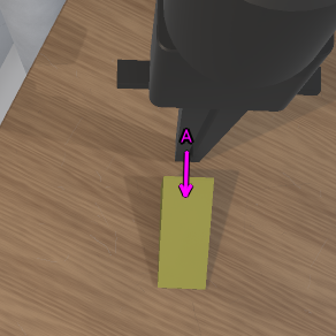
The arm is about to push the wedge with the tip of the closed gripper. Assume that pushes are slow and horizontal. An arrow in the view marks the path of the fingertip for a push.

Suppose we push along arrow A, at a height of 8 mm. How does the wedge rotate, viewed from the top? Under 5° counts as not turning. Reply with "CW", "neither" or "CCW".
neither
